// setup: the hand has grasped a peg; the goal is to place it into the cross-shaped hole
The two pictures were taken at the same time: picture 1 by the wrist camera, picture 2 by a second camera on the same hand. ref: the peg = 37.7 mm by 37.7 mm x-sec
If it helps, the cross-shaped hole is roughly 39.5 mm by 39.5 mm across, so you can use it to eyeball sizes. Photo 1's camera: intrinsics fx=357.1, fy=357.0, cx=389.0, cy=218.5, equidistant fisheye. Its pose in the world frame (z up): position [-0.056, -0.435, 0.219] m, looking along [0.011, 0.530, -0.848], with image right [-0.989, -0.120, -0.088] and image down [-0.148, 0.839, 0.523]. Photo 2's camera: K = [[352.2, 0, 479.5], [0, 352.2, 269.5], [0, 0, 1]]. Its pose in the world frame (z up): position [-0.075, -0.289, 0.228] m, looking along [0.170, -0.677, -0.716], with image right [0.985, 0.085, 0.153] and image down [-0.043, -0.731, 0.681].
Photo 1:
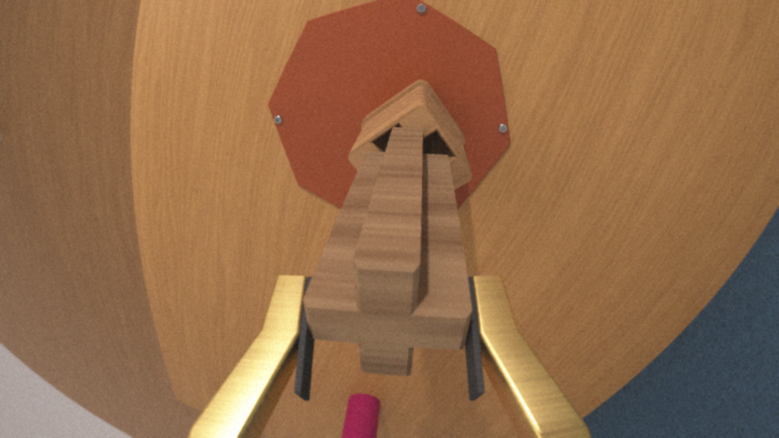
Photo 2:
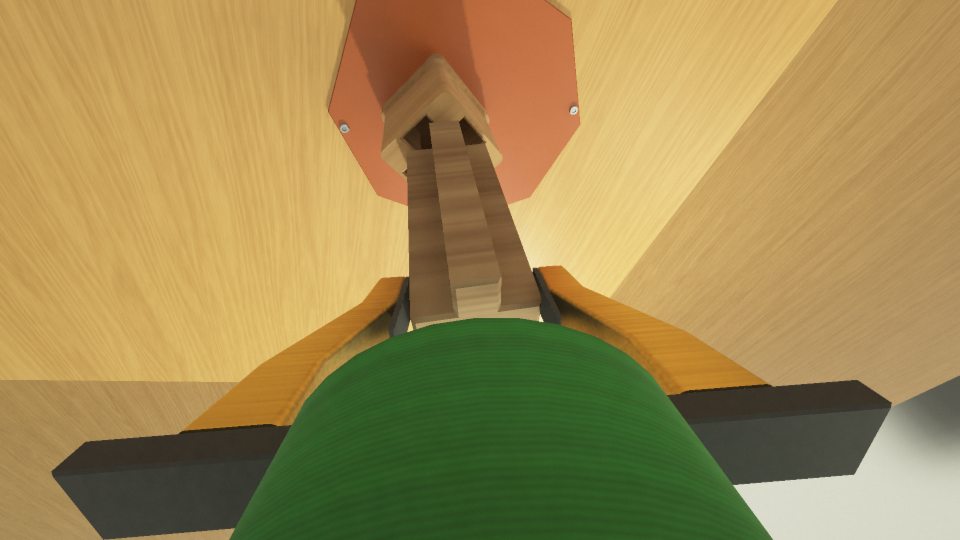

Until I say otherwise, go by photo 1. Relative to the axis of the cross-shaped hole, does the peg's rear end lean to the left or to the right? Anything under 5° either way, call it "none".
none

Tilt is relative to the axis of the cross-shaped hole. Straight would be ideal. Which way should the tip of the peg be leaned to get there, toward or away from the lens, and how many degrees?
Toward the lens, 2°

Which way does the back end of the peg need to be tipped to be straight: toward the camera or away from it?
The back end needs to be tipped away from the camera.

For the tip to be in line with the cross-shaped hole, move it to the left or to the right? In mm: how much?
Right, 1.8 mm

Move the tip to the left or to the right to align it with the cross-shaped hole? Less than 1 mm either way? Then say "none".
Right

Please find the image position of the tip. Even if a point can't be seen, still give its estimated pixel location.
(406, 165)

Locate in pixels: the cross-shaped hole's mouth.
(410, 166)

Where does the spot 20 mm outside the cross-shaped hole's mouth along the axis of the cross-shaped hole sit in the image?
(408, 185)

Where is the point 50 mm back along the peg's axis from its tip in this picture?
(400, 218)

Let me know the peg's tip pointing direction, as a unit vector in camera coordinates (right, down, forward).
[0.09, -0.50, 0.86]

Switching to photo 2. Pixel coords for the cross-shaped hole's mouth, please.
(443, 157)

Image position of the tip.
(447, 159)

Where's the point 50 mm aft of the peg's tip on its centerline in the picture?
(458, 220)

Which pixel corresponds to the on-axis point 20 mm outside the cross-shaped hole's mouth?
(447, 177)

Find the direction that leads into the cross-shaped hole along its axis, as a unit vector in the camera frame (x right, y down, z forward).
[-0.15, -0.68, 0.72]

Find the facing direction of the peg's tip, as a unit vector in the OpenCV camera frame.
[-0.15, -0.70, 0.70]

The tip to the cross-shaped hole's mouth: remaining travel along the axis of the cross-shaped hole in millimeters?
0.7 mm

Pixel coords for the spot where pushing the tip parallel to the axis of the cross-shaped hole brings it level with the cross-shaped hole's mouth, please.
(447, 158)

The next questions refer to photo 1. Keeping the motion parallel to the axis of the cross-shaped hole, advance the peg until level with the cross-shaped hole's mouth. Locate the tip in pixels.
(406, 164)
